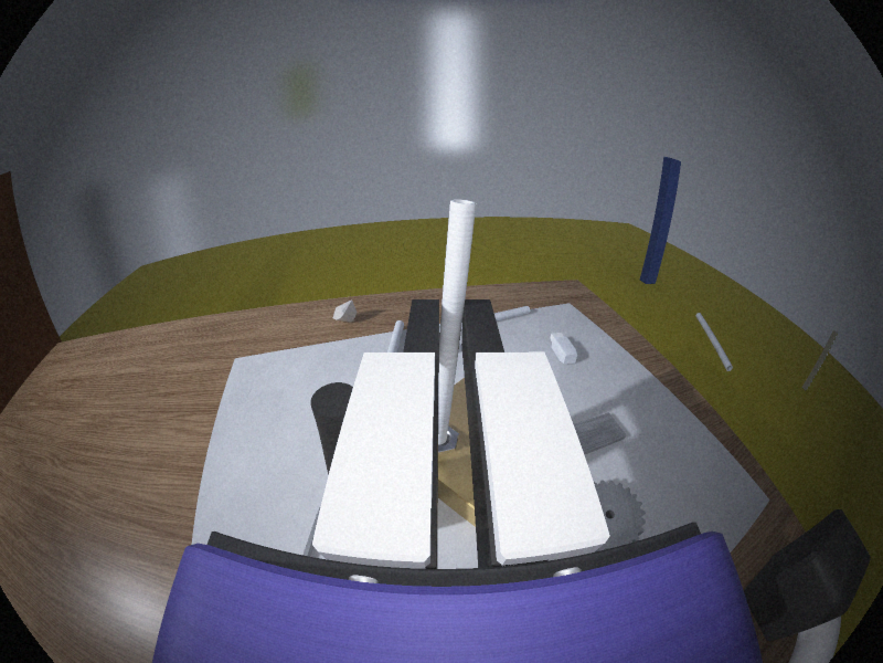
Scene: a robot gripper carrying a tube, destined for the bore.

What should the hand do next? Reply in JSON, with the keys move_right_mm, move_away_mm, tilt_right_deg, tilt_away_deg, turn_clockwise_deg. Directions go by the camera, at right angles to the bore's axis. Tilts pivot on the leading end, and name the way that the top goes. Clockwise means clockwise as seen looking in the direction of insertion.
{"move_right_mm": 1.0, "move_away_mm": 7.1, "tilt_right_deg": -4, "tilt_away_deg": 0, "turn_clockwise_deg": 0}

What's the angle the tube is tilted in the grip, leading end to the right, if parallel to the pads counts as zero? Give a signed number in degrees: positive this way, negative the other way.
-4

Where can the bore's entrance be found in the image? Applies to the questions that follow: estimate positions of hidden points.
(440, 437)

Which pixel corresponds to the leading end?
(438, 438)

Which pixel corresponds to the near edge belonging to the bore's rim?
(440, 444)

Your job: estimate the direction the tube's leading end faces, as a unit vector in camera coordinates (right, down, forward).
[-0.07, 0.83, 0.55]

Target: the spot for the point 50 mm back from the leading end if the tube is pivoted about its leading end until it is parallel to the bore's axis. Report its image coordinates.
(438, 377)

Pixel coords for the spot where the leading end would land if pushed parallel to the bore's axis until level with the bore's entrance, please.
(439, 446)

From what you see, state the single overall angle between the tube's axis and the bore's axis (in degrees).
4 degrees
